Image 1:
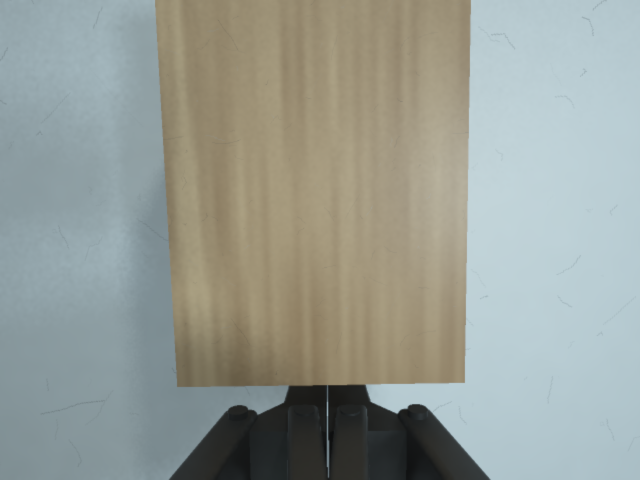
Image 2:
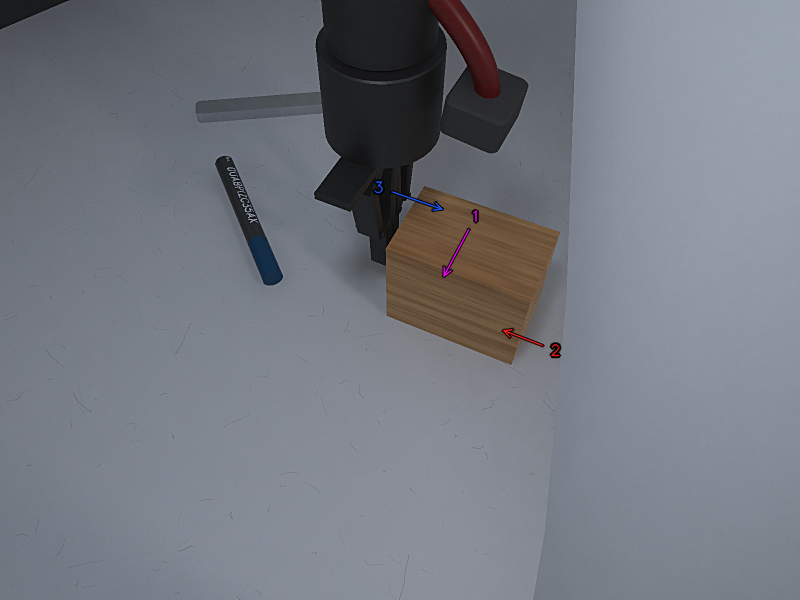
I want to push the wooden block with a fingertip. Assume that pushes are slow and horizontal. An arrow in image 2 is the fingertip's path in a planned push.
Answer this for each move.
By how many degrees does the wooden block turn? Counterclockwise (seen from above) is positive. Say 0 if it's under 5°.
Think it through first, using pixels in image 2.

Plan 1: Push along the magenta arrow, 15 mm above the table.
Center of mass: (468, 276)
Path: (468, 229) to (444, 275)
Looking along the push, its line passes 22 mm right of the center of mass.
Pushing on the right turns it counterclockwise.
Answer: 33
